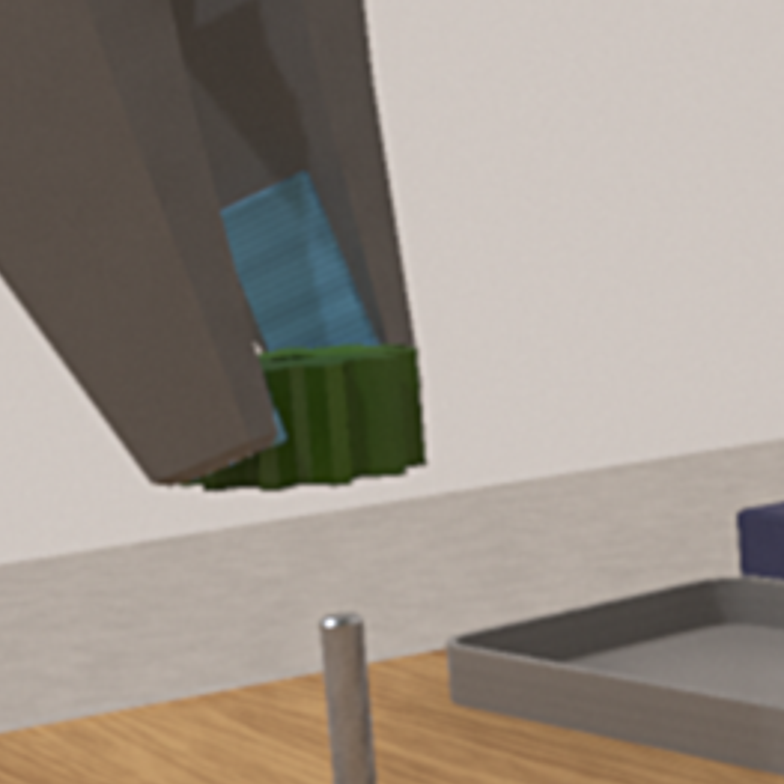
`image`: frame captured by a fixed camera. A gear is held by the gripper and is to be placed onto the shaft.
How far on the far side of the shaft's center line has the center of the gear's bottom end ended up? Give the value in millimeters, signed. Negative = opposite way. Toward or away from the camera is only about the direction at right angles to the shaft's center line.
-2.1
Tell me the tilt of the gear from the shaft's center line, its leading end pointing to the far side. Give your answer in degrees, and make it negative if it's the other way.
0
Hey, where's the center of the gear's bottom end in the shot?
[302, 473]
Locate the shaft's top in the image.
[341, 616]
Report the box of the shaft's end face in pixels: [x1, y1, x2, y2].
[323, 612, 358, 619]
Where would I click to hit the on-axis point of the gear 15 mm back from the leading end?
[293, 361]
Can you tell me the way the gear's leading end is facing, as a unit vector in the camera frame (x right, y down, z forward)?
[0.08, 0.99, 0.08]
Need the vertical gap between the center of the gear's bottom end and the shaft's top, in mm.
20.0 mm
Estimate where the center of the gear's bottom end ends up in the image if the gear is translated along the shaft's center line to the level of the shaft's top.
[315, 621]
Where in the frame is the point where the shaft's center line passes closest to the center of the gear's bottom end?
[328, 469]
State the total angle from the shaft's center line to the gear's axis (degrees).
0 degrees
